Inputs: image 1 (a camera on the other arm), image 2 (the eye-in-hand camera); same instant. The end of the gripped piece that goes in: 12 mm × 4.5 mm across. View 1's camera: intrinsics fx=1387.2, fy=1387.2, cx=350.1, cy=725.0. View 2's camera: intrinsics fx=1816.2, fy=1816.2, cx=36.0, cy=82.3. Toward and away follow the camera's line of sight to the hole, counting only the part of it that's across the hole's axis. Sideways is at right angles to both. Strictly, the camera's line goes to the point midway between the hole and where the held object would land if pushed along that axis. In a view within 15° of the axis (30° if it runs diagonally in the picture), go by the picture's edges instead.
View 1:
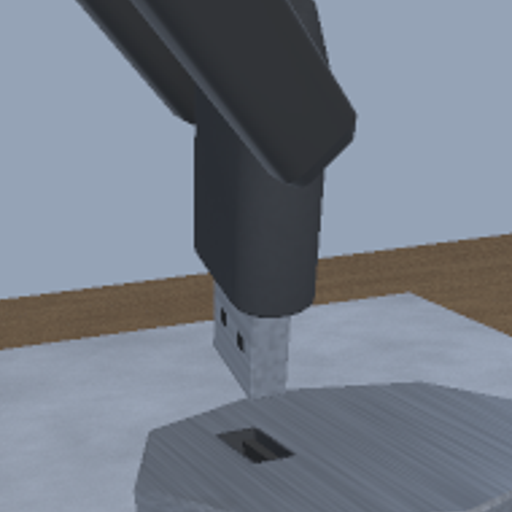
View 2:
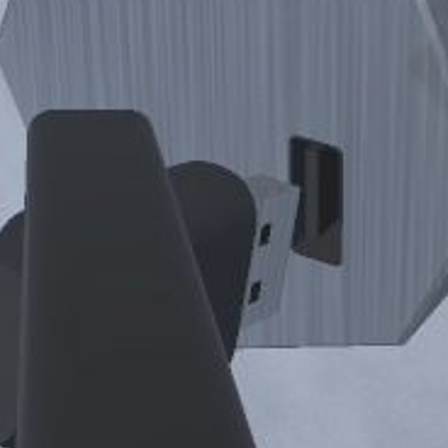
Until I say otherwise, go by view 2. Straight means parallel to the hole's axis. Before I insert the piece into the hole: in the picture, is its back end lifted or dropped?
Lifted
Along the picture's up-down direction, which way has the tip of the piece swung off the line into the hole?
Downward
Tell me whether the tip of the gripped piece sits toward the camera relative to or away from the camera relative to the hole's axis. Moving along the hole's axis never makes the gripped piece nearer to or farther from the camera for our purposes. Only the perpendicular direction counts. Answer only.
toward
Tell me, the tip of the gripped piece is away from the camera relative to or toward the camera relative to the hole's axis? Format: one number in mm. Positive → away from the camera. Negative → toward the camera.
-0.7
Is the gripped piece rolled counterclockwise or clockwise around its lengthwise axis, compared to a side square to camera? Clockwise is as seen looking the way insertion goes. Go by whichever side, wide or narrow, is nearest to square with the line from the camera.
clockwise
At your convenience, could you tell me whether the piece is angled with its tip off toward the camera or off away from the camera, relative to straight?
Away
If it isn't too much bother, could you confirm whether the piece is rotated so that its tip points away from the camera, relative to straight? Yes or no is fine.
Yes
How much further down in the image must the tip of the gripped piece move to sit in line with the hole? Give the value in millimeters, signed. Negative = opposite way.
0.2
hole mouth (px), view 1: (254, 445)
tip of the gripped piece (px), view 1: (248, 370)
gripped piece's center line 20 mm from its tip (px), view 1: (256, 206)
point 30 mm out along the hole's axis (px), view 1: (233, 178)
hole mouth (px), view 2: (315, 201)
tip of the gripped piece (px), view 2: (268, 243)
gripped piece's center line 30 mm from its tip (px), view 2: (81, 317)
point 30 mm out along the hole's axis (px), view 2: (137, 372)
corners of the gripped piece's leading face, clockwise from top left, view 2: (257, 172), (302, 186), (279, 313), (236, 298)
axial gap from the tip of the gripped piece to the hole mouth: 9.2 mm
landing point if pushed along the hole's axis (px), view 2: (318, 195)
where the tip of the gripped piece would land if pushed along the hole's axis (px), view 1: (255, 447)
